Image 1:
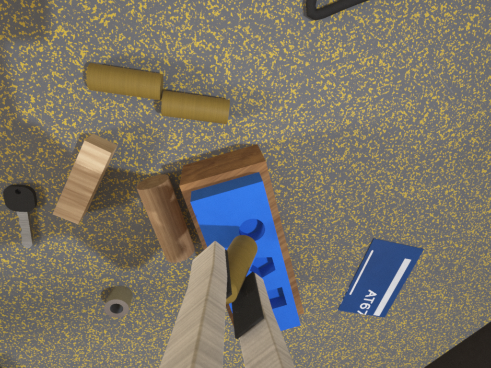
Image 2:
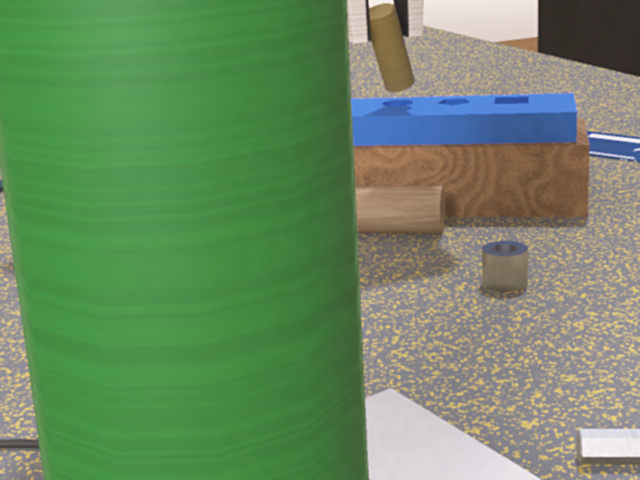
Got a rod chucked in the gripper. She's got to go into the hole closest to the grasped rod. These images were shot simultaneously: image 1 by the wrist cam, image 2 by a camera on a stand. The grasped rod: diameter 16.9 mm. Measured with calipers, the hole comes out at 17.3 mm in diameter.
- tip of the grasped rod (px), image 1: (244, 247)
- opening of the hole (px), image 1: (252, 230)
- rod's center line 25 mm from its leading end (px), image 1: (232, 269)
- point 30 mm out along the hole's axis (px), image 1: (258, 257)
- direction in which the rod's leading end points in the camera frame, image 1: [0.26, -0.31, 0.91]
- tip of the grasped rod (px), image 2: (399, 83)
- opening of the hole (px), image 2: (397, 103)
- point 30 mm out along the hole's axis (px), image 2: (395, 48)
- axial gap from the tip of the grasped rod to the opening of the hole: 12.2 mm
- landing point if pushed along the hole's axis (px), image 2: (400, 105)
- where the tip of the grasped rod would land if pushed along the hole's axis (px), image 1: (242, 236)

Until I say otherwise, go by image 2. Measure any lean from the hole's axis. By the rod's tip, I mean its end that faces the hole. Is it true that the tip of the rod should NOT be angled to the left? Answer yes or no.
no

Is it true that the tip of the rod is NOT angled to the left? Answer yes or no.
yes

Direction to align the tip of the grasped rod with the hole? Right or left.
left

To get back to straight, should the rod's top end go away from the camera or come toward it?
Away

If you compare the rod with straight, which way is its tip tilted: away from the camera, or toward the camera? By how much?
Away from the camera, 18 degrees

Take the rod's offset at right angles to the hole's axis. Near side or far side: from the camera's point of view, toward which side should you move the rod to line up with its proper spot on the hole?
Far side

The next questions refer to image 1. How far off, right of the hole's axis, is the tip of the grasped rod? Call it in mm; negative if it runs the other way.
-7.1

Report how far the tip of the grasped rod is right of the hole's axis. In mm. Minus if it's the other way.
-7.1
